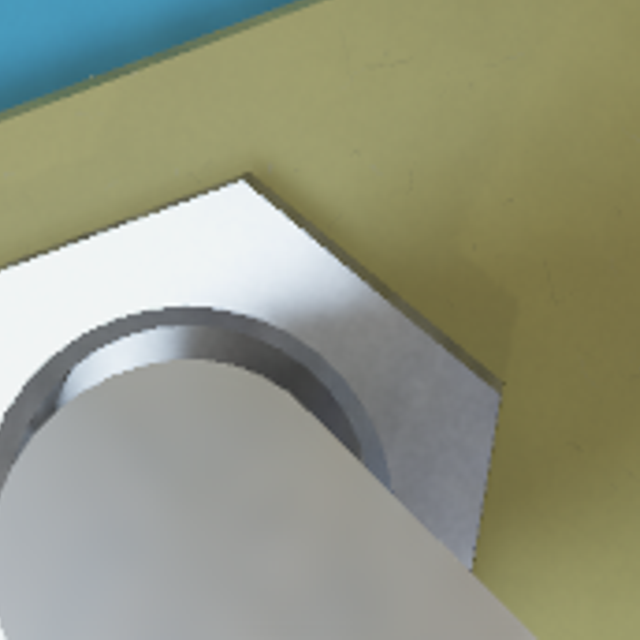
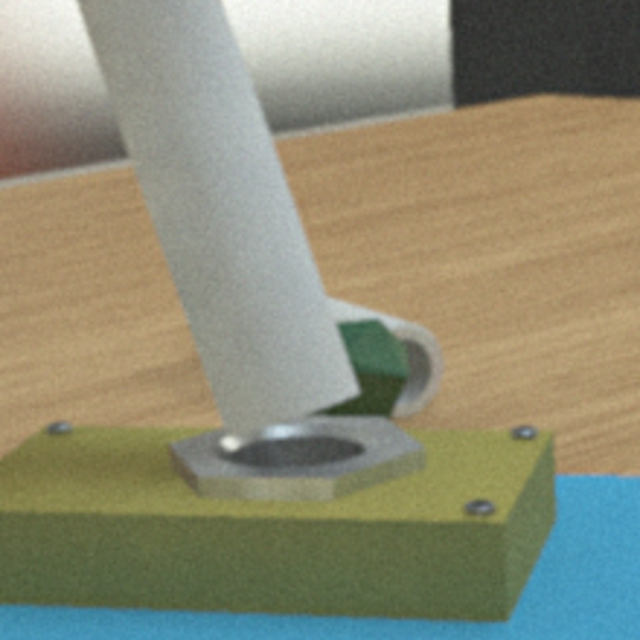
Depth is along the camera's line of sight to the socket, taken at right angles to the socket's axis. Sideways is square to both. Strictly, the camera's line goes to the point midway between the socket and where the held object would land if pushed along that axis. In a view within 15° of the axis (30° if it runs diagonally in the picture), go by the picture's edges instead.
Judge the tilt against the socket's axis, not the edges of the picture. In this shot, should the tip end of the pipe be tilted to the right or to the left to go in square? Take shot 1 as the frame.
It should be tilted to the right.
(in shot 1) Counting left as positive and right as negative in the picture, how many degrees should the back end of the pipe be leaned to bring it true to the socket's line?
17°
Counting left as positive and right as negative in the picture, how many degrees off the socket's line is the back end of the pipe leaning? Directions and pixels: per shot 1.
-17°
